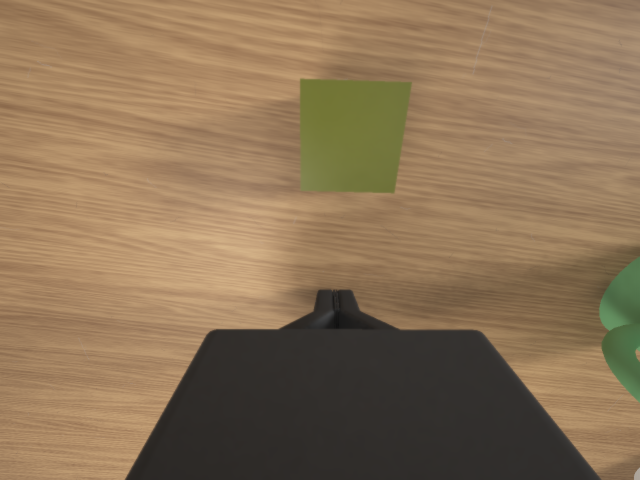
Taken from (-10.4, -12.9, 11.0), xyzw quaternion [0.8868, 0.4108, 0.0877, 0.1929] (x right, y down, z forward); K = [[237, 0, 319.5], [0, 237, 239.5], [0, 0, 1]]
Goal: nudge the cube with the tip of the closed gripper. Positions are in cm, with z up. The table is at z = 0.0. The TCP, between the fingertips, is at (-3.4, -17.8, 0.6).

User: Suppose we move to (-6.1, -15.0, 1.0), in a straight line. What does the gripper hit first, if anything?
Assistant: Nothing

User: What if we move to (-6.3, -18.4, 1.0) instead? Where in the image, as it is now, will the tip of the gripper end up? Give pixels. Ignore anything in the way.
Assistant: (290, 278)
